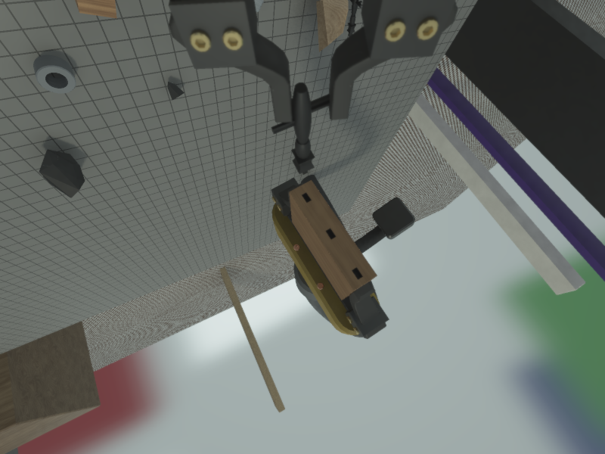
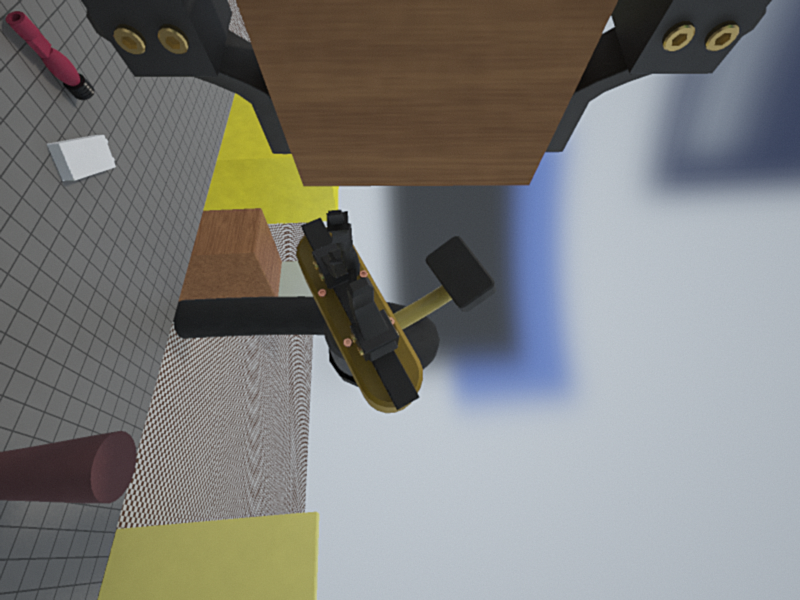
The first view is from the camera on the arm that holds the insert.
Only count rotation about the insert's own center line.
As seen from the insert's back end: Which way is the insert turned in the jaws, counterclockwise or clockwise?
Counterclockwise
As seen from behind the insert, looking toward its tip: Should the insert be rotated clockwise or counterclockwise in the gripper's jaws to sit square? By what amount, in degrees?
Clockwise, 23 degrees
